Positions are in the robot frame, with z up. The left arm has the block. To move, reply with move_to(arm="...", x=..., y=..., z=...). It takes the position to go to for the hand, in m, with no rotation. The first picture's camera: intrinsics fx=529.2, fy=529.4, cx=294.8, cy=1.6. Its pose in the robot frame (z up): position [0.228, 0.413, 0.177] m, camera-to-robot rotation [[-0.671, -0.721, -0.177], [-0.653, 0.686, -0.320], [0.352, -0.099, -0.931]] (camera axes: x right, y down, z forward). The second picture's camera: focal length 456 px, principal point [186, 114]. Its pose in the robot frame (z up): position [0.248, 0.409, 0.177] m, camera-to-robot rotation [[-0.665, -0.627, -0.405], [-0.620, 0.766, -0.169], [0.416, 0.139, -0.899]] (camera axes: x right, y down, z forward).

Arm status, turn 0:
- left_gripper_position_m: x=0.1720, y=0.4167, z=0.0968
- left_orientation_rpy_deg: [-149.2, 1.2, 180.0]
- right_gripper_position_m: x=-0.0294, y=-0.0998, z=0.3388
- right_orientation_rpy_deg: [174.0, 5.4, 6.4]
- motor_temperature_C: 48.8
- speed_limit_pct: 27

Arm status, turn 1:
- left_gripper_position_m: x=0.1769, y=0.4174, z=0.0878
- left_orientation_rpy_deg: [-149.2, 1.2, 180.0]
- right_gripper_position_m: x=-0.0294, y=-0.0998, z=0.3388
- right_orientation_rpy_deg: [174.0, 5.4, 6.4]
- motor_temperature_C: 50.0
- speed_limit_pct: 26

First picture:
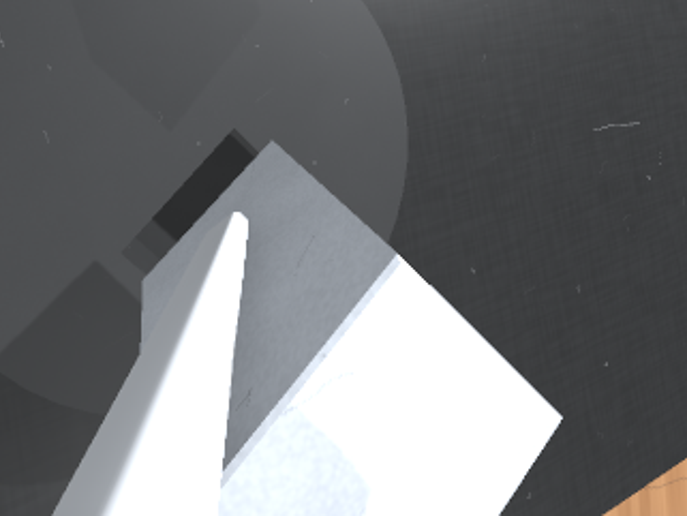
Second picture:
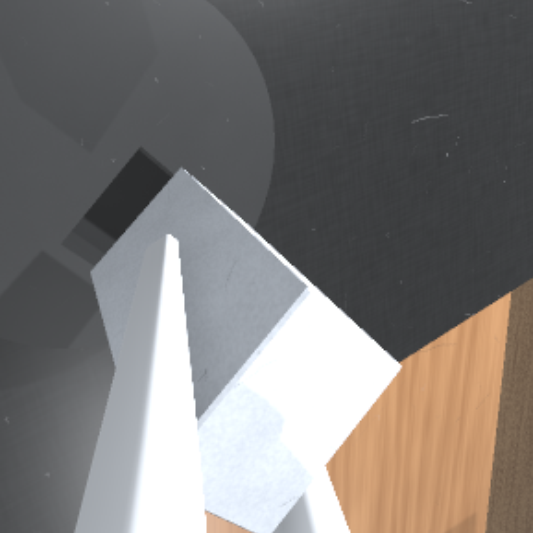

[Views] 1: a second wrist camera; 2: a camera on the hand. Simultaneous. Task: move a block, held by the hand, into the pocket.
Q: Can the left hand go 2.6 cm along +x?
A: move_to(arm="left", x=0.2029, y=0.4174, z=0.0878)

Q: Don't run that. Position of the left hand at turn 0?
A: x=0.1720, y=0.4167, z=0.0968

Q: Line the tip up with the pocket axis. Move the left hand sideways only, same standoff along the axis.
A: move_to(arm="left", x=0.1727, y=0.4206, z=0.0878)
